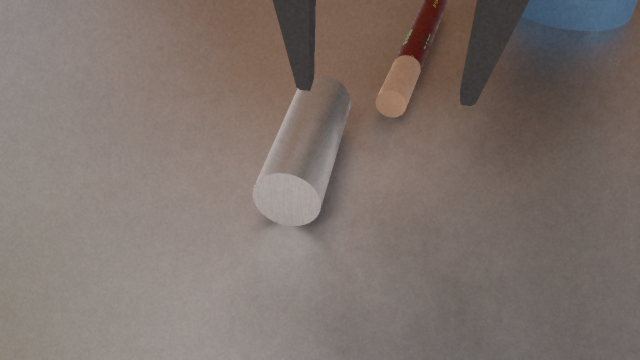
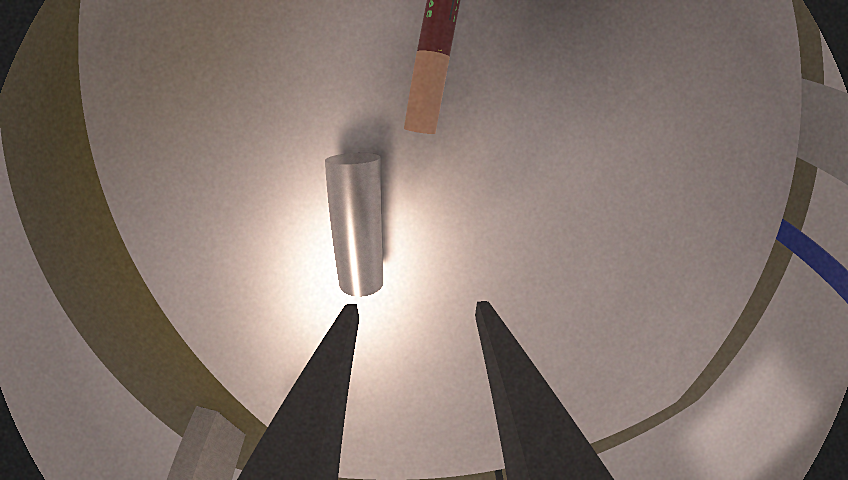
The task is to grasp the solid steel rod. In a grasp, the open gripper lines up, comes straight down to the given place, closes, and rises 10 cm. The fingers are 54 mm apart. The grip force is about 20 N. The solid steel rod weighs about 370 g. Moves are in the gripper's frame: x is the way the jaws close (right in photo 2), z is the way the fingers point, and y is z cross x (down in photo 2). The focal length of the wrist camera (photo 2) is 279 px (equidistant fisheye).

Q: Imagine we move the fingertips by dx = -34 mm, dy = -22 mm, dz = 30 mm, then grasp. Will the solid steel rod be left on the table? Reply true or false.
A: true

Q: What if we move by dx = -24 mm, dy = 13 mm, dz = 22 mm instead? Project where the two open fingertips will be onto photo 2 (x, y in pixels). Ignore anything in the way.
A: (325, 300) and (421, 300)

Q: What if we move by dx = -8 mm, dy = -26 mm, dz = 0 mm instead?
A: (330, 262) and (463, 260)

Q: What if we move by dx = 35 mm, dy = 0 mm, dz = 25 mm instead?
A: (432, 277) and (529, 273)

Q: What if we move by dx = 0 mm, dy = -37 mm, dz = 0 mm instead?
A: (345, 239) and (485, 237)

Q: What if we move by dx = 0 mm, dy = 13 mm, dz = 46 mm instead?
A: (372, 275) and (459, 273)

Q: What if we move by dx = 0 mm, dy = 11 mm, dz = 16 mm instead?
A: (365, 306) and (468, 303)

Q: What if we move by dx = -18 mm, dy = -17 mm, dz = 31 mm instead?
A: (330, 244) and (433, 243)

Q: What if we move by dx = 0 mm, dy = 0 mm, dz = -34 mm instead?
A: (345, 371) and (491, 367)
